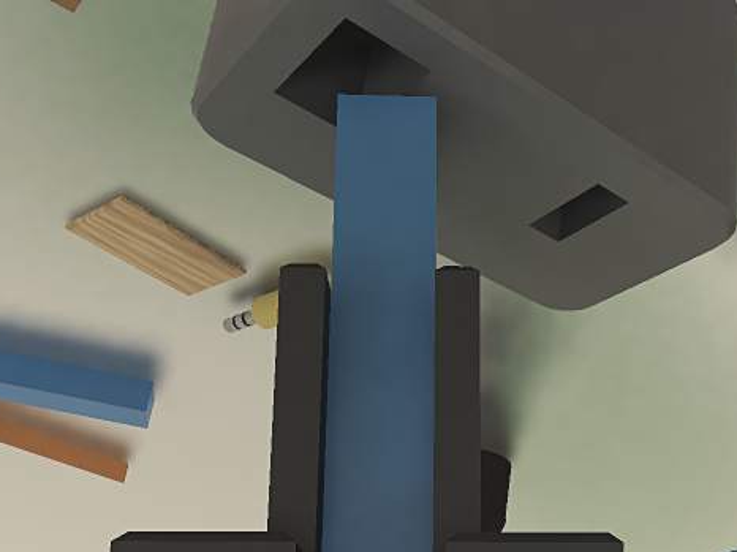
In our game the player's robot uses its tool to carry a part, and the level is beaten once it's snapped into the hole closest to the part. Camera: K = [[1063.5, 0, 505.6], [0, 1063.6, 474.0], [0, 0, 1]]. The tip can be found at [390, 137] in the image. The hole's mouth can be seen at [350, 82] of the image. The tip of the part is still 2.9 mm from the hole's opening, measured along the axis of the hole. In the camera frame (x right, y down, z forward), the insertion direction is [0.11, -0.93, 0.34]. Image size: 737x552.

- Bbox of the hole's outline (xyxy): [273, 17, 431, 137]
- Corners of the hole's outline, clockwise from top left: [345, 17], [431, 71], [354, 137], [273, 92]
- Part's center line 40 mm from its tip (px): [382, 519]
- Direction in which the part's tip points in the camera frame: [-0.01, -0.97, 0.26]
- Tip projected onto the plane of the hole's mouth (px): [394, 114]

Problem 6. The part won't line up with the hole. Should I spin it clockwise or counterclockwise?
Spin it 35° clockwise.

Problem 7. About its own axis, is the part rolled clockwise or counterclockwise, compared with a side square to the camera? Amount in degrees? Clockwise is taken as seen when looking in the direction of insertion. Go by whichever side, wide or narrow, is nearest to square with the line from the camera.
Counterclockwise, 3°

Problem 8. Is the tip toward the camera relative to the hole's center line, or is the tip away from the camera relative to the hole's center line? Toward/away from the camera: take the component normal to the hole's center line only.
Away

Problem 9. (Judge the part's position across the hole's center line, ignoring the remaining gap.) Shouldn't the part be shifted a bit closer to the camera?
Yes

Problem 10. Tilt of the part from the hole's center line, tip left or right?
Left

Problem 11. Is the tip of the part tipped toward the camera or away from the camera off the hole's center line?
Toward

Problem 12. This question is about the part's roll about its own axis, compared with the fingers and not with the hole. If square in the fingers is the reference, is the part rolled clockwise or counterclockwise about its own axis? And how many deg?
0°
